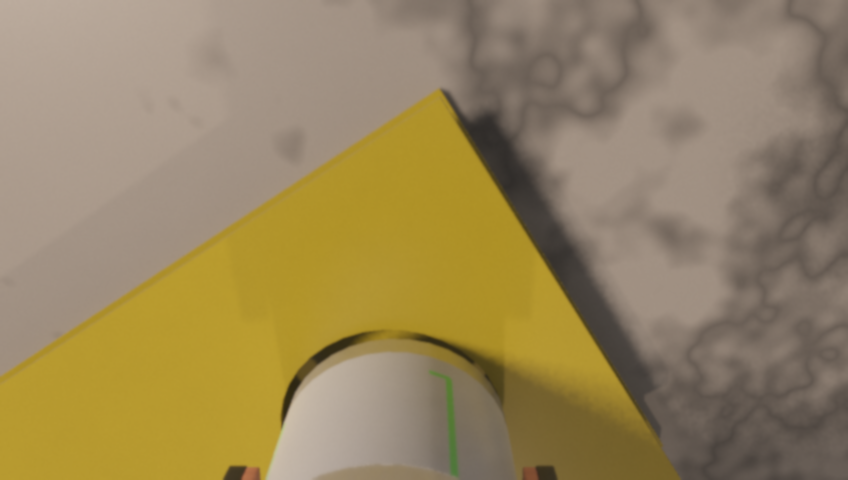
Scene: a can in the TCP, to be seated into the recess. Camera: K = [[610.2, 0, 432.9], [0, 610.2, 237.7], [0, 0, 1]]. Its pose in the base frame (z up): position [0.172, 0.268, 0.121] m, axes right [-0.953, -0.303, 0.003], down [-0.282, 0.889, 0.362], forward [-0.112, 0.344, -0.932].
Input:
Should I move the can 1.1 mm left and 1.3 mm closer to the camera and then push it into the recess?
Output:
No. That move goes the wrong way. Move the can 1.1 mm left and 1.3 mm farther from the camera. Then push it straight in.
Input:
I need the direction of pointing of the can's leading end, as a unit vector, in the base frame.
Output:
[0.01, 0.00, -1.00]
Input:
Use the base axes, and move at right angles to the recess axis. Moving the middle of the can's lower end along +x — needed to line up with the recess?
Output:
yes
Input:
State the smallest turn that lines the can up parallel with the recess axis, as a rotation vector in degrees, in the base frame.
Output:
[0, 0, 0]
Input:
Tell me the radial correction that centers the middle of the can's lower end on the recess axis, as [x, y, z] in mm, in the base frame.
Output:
[0.8, 1.5, 0.0]
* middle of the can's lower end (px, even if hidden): [397, 427]
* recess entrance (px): [392, 427]
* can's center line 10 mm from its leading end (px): [395, 461]
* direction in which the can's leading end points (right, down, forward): [-0.01, -0.36, 0.93]
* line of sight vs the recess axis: 39°
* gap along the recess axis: 1.7 mm
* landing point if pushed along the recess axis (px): [397, 422]
